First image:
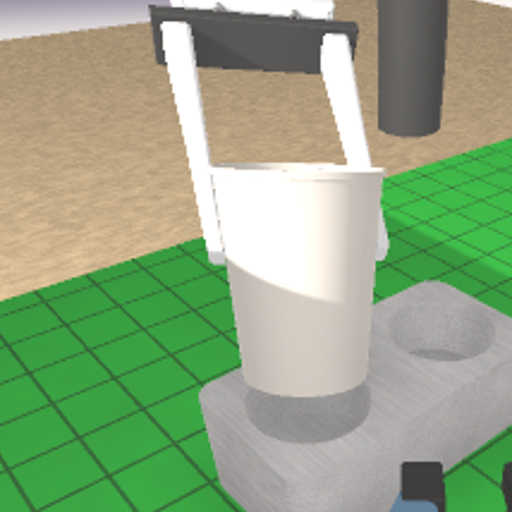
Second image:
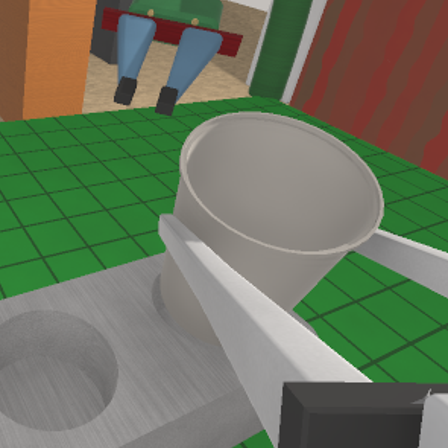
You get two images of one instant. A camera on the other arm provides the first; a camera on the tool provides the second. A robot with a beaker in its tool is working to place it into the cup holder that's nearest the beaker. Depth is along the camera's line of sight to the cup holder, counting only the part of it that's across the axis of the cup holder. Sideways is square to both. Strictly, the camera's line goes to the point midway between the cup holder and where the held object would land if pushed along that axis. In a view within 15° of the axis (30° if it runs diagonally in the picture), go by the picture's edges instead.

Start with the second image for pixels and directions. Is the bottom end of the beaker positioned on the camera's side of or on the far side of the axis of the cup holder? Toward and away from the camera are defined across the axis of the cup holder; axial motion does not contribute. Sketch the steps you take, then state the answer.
The second image: bottom at [217, 291], cup holder at [209, 303]
The first image: bottom at [306, 373], cup holder at [308, 400]
Let g be the gap along the axis, d the offset away from the second image's camera, and s the offset to the right in the second image
s ≈ 1.7 mm
In the second image it looks 6.7 mm out along the axis: 0.76 g + 0.65 d = 6.7
In the first image it looks 11.8 mm out along the axis: 0.77 g - 0.6 d + 0.22 s = 11.8
Solving: g = 12.0 mm, d = -3.7 mm
So: camera's side

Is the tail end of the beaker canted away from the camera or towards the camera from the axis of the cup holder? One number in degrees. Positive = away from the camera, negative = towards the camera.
-17
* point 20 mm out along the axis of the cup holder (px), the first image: [305, 364]
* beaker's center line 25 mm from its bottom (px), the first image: [304, 317]
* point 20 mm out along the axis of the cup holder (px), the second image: [219, 272]
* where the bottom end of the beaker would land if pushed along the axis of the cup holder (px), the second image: [210, 309]
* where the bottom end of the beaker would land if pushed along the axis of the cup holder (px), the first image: [307, 394]

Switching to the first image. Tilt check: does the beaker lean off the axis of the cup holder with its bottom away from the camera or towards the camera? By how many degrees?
17° towards

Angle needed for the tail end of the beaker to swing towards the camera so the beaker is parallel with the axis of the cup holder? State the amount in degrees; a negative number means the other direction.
17
